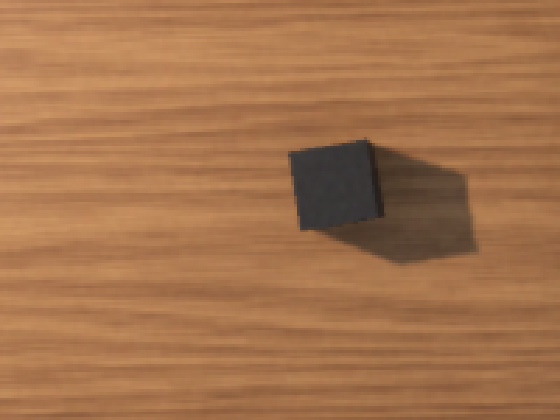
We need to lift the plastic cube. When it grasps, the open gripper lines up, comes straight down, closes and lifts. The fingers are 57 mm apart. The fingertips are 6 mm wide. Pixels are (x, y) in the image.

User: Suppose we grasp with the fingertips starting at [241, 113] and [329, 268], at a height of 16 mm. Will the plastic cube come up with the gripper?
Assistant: No.
